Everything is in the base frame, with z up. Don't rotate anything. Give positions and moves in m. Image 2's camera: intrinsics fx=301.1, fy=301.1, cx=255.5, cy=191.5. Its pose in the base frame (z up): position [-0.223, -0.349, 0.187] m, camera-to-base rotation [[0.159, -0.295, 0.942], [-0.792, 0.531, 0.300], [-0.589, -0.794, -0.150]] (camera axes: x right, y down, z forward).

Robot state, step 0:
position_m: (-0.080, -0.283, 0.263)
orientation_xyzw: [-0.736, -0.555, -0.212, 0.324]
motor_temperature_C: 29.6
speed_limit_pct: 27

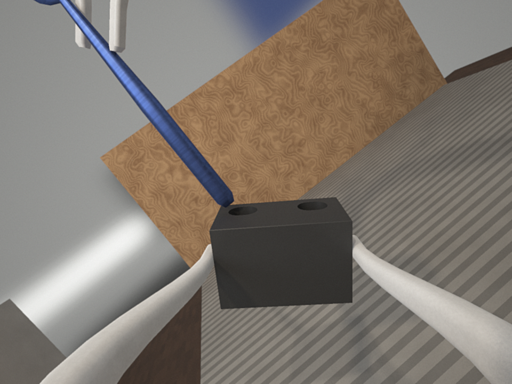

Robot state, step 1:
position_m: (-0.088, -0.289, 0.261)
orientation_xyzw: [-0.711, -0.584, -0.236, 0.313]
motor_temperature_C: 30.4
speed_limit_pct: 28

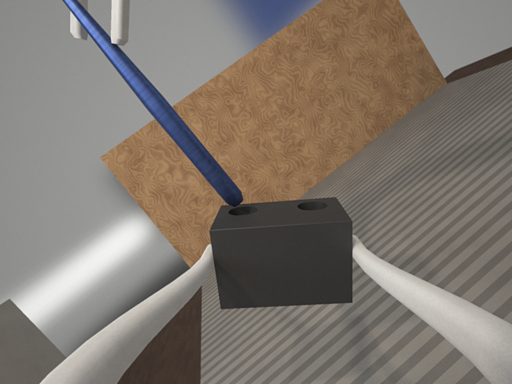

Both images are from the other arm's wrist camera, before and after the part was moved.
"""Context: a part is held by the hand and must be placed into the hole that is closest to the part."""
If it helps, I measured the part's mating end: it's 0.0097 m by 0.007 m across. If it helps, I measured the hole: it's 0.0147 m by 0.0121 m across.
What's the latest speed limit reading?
28%
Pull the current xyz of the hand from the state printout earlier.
(-0.088, -0.289, 0.261)
